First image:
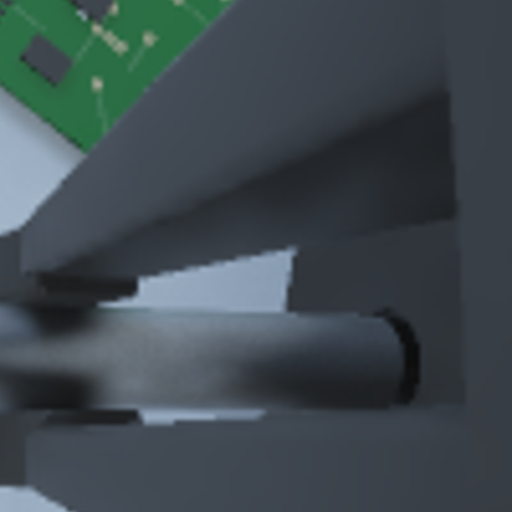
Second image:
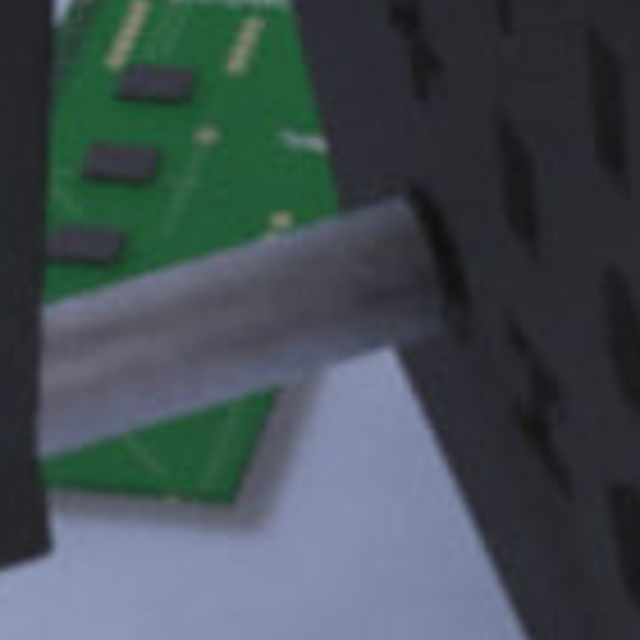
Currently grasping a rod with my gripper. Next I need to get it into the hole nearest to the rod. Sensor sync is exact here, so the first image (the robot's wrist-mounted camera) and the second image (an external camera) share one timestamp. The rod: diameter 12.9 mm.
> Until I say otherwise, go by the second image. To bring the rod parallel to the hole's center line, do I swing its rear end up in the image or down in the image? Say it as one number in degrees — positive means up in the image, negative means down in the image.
0
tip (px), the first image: (378, 364)
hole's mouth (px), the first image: (386, 364)
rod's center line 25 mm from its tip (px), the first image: (223, 361)
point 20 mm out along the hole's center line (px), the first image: (265, 362)
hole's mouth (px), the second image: (439, 259)
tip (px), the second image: (425, 264)
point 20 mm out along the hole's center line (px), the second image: (236, 323)
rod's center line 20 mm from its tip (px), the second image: (222, 327)
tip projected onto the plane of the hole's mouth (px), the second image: (438, 259)
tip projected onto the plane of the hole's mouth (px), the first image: (386, 364)
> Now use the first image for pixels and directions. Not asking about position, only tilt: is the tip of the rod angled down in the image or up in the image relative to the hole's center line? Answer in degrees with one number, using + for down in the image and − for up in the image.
0
